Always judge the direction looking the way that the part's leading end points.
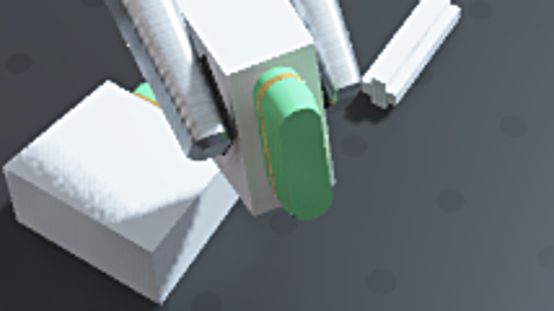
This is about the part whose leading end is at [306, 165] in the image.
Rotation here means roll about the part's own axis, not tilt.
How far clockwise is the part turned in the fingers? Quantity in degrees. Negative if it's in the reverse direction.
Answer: 1.5
